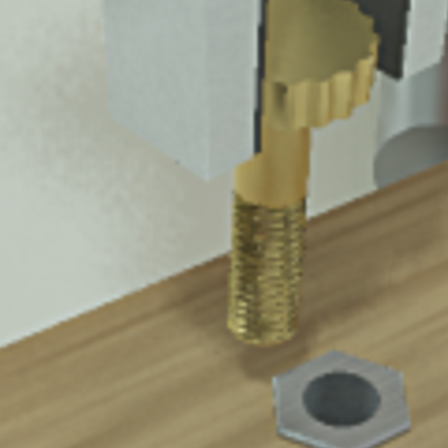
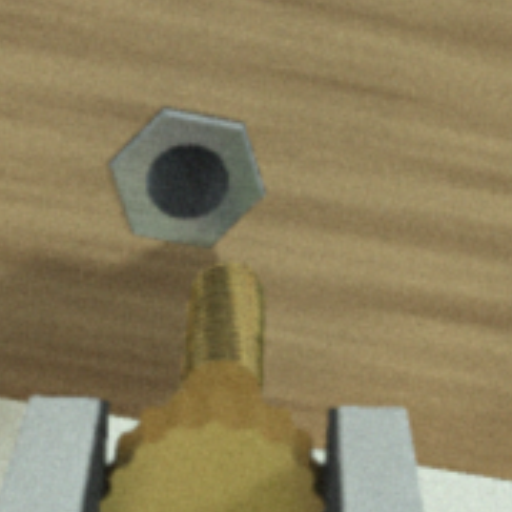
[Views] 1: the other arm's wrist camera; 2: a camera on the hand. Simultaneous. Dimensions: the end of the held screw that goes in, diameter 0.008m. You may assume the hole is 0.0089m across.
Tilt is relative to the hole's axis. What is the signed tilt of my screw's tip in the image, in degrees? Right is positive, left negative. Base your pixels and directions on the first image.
-2°
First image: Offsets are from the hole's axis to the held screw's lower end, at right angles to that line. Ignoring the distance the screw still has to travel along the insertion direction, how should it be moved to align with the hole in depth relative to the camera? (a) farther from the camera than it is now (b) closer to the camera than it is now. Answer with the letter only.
b
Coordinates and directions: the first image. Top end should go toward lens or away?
toward
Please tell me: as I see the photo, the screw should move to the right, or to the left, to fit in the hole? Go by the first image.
To the right
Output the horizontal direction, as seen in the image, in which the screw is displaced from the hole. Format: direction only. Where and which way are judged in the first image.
left
